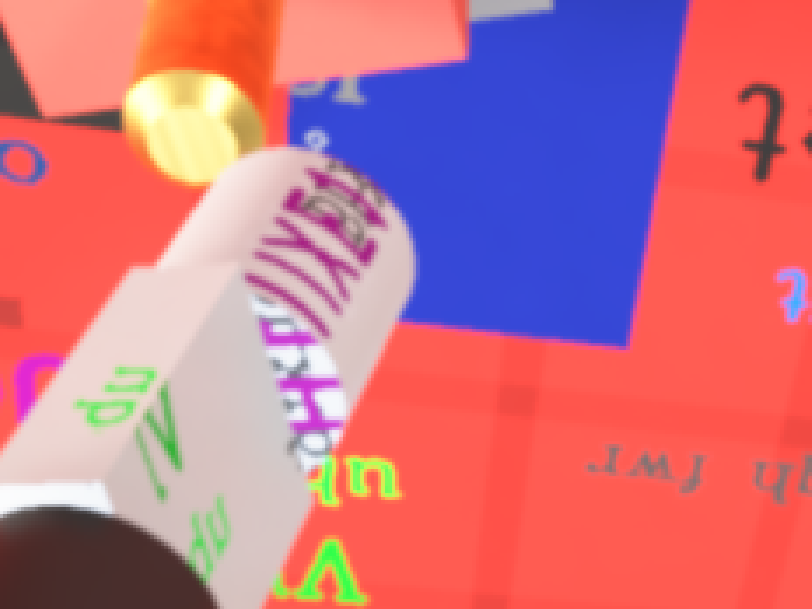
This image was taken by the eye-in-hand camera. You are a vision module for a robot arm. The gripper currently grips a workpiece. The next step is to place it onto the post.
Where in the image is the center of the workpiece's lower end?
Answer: (310, 246)
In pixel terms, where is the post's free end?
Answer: (192, 145)
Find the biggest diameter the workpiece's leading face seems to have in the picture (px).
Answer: 225 px
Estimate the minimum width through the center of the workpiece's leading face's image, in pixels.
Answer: 179 px
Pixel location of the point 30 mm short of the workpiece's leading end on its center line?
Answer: (147, 524)
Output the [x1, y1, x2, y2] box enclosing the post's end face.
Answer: [148, 107, 236, 182]
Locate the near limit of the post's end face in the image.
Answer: (197, 108)
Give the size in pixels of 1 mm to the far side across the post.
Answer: 13.2
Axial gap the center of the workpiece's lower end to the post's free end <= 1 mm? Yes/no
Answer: No
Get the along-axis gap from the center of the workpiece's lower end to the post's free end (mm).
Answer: 14.0 mm
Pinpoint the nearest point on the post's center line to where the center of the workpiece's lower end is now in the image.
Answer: (169, 275)
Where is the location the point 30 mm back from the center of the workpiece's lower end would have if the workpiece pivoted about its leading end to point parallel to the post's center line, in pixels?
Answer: (272, 591)
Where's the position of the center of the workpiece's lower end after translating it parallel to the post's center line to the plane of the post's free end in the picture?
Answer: (324, 118)
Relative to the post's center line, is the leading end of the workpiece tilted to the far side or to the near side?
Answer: Far side
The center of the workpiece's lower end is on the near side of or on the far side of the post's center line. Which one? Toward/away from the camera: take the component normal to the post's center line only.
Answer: Near side
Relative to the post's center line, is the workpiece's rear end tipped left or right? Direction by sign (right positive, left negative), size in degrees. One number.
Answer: -12
